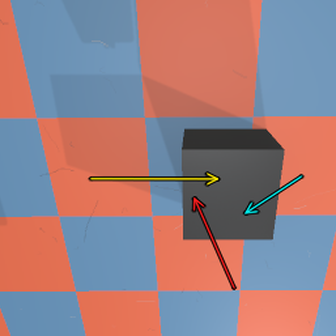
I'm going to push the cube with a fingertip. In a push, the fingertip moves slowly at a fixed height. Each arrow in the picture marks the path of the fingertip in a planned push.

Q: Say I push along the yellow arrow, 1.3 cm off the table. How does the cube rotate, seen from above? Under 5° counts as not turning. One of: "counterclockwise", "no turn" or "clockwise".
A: no turn
